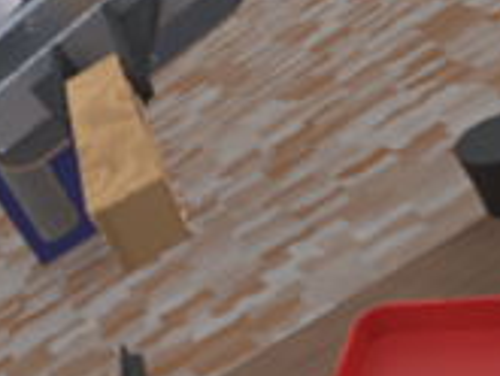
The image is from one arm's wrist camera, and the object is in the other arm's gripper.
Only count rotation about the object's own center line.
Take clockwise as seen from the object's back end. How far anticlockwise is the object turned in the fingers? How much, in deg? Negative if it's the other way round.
7
